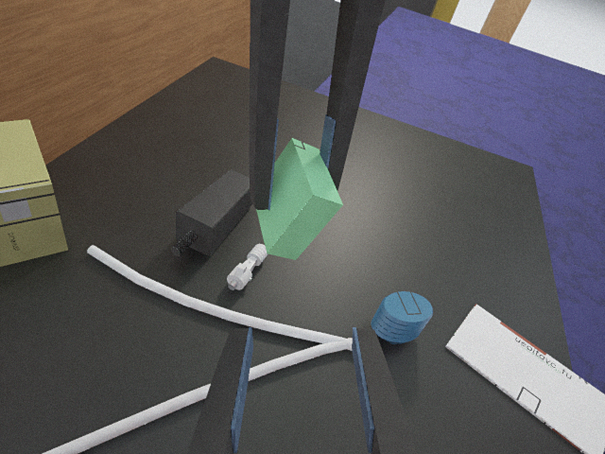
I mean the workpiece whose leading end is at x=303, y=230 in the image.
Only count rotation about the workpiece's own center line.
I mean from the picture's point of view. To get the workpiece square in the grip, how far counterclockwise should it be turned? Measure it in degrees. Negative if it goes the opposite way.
21.3
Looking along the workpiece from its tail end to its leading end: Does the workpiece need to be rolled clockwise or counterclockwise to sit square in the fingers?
clockwise
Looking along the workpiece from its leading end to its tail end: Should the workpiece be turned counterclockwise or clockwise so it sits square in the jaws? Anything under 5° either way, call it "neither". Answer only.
counterclockwise
